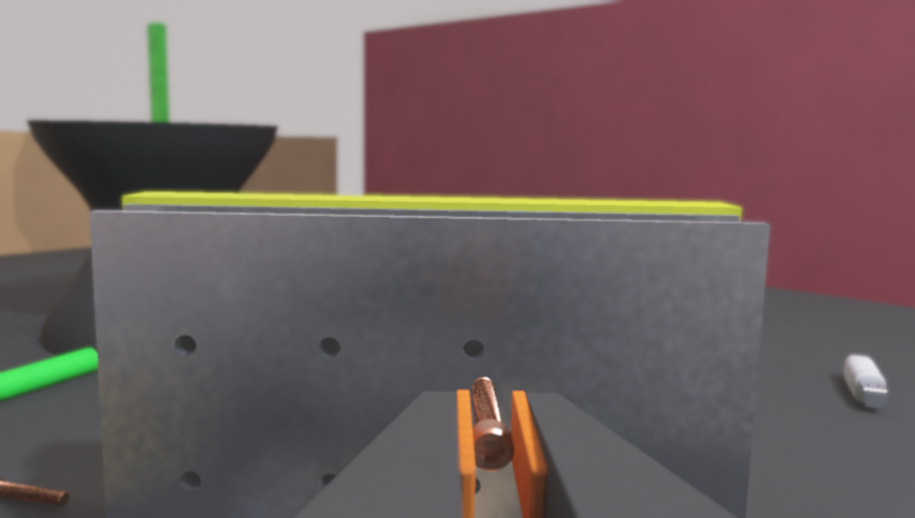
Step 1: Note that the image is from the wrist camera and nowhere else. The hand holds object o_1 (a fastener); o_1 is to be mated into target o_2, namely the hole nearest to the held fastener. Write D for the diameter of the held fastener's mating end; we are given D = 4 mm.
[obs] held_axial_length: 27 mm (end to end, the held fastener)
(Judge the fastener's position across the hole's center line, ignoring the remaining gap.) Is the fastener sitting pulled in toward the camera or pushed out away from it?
Pulled in toward the camera, 0.6 mm.
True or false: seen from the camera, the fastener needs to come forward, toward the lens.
False
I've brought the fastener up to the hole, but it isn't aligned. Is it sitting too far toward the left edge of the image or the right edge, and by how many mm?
The right edge, 0.9 mm
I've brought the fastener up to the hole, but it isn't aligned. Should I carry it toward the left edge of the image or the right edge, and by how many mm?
The left edge, 0.9 mm
